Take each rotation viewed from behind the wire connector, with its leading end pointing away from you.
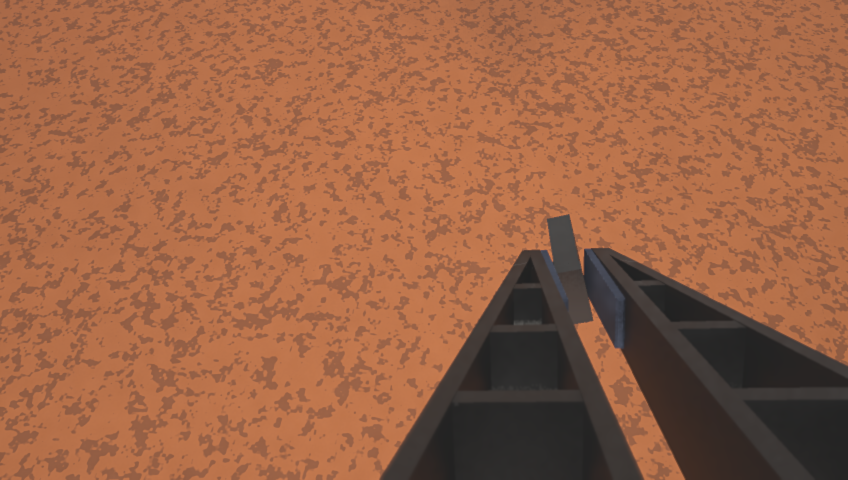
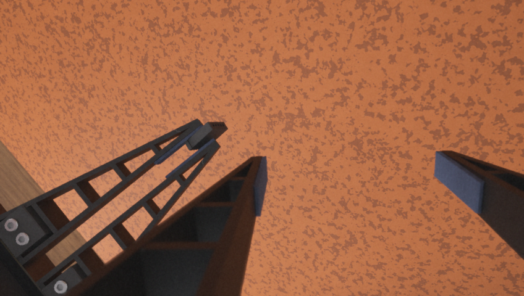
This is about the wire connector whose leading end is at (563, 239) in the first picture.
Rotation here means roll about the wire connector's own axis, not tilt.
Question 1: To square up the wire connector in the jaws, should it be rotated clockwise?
yes

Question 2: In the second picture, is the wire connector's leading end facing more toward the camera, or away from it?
toward
